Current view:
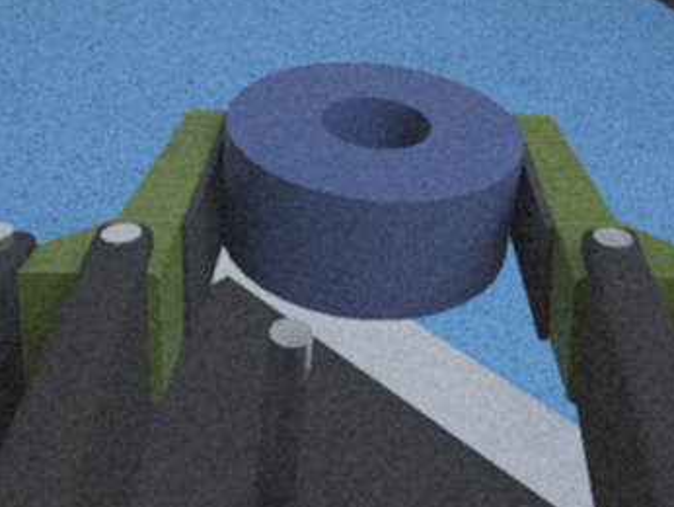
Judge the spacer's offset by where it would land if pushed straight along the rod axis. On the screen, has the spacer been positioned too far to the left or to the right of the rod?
It has been positioned too far to the right.
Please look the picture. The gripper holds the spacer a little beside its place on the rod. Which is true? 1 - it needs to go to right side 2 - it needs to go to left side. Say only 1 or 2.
2
